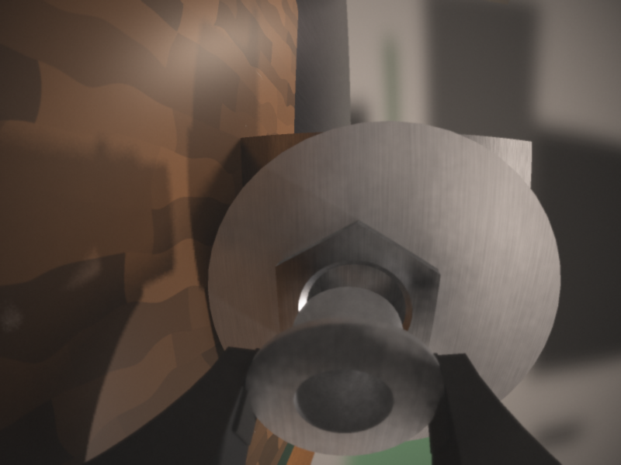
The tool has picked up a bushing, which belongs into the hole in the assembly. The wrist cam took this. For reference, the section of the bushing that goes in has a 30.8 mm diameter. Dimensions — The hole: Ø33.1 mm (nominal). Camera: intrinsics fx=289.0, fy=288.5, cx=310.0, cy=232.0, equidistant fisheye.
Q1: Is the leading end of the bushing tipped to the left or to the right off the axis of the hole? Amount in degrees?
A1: 6° left

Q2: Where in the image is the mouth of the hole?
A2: (354, 314)

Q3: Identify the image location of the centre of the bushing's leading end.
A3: (347, 335)

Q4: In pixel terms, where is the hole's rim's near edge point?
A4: (364, 267)

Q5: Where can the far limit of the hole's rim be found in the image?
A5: (345, 353)

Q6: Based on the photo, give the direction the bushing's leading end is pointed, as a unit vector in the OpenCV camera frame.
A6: [0.13, -0.24, 0.96]

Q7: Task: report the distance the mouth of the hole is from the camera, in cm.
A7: 9.4 cm

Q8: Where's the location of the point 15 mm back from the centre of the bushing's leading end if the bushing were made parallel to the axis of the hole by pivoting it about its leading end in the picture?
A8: (339, 369)

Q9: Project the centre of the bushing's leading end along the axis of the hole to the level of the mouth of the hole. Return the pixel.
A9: (352, 313)
